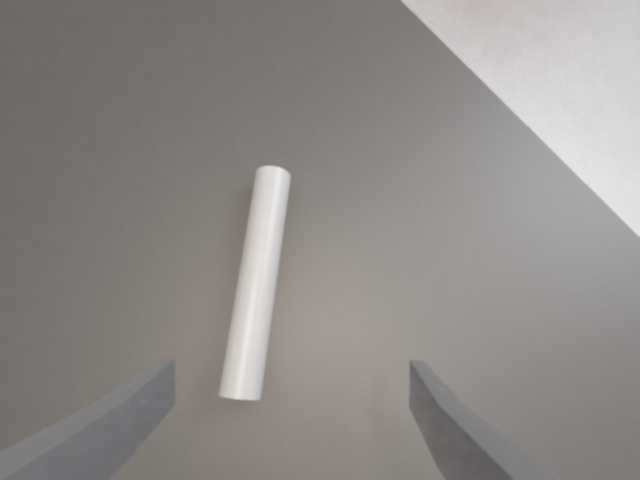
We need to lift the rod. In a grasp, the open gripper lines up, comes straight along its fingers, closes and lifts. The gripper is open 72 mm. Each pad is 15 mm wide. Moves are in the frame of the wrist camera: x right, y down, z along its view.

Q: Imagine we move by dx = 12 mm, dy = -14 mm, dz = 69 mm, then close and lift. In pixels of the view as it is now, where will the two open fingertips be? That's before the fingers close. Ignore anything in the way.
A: (253, 299) and (402, 301)

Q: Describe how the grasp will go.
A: A finger hits the rod on the way in.
